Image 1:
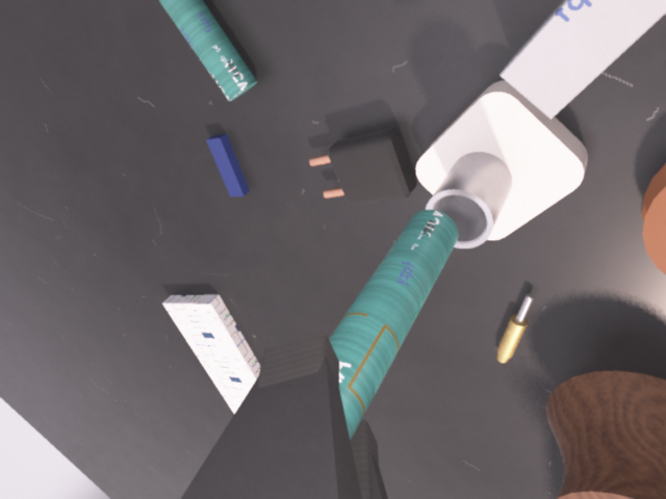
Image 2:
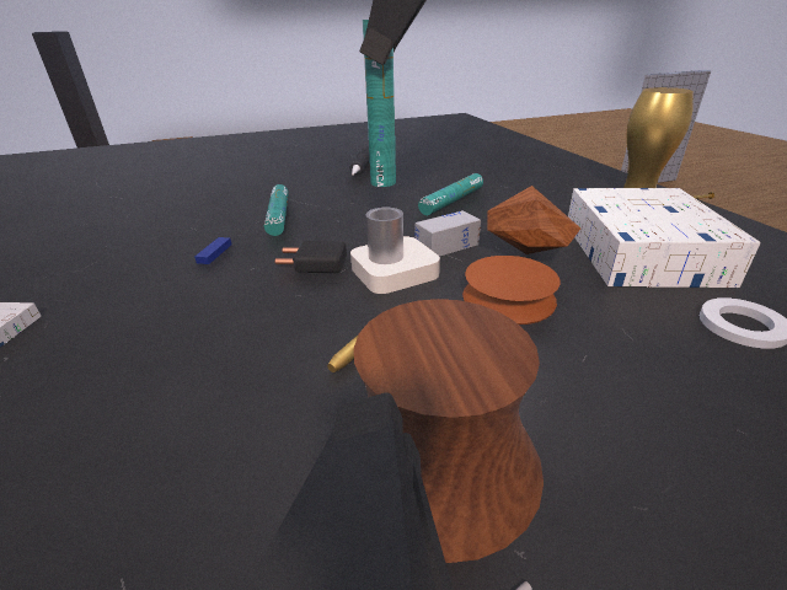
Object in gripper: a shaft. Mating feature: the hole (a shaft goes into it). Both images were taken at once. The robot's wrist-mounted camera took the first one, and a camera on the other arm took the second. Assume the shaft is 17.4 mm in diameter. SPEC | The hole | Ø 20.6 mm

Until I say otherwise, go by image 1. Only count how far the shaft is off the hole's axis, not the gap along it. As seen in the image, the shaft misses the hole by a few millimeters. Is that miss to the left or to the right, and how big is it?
To the left, 5.6 mm
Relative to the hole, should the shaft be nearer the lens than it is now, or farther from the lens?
Farther
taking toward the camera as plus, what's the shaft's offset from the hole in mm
+5.1 mm
